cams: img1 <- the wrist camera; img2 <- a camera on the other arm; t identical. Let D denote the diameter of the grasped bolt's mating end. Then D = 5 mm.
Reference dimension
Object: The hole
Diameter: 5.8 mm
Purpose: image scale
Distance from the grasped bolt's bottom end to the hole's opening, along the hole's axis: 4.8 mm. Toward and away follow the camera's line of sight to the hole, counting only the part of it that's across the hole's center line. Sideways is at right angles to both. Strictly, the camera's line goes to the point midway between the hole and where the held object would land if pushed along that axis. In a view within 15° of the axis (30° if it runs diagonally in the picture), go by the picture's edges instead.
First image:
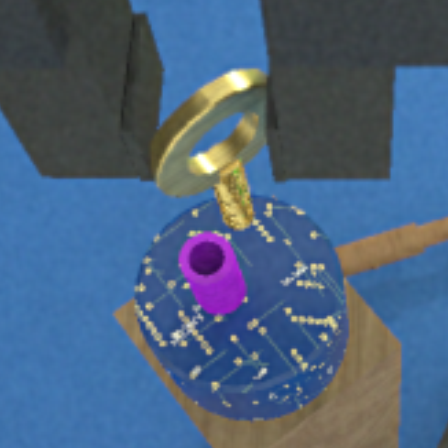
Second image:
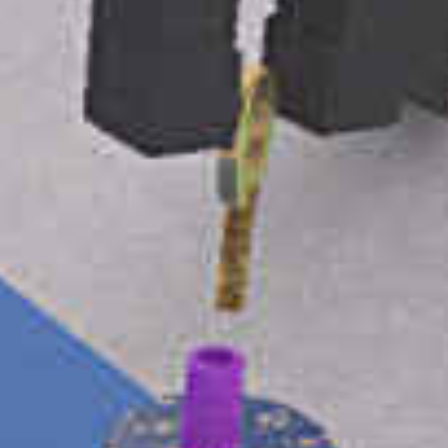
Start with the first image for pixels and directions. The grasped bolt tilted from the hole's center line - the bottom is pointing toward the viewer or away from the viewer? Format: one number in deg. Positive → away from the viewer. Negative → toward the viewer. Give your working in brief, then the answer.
If it were straight, the grasped bolt would be seen about 24° from end-on
It's seen about 24° from end-on
Its tail end leans 24 - 24 = 0°
=> 0
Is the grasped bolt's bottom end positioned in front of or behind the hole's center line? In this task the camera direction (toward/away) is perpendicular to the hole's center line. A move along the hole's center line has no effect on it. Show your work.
The first image: bottom at (238, 215), hole at (206, 258)
The second image: bottom at (229, 307), hole at (216, 357)
Let g be the gap along the axis, d the offset away from the first image's camera, and s the offset to the right in the first image
s ≈ 7.0 mm
In the first image it looks 4.0 mm out along the axis: 0.39 g + 0.92 d - 0.05 s = 4.0
In the second image it looks 7.6 mm out along the axis: 0.9 g + 0.23 d + 0.38 s = 7.6
Solving: g = 4.8 mm, d = 2.7 mm
=> Behind
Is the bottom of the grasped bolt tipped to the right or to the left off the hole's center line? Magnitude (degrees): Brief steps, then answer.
Bottom at (238, 215)
30 mm back along its center line: (214, 125)
If it were straight, that would be at (209, 123)
The difference has a component of 4.1 px to the right
At about 7.72 px/mm, that's 4.1 / 7.72 = 0.5 mm
Its tail end leans asin(0.5 / 30) = 1° that way, so its bottom points to the left
=> Left, 1°
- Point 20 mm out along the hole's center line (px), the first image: (184, 206)
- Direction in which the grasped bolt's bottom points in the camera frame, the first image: [0.01, 0.46, 0.89]
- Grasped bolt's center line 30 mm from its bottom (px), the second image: (249, 118)
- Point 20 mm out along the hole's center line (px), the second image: (226, 231)
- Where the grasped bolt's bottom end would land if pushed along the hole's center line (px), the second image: (226, 336)
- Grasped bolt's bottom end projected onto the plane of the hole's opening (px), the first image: (242, 227)
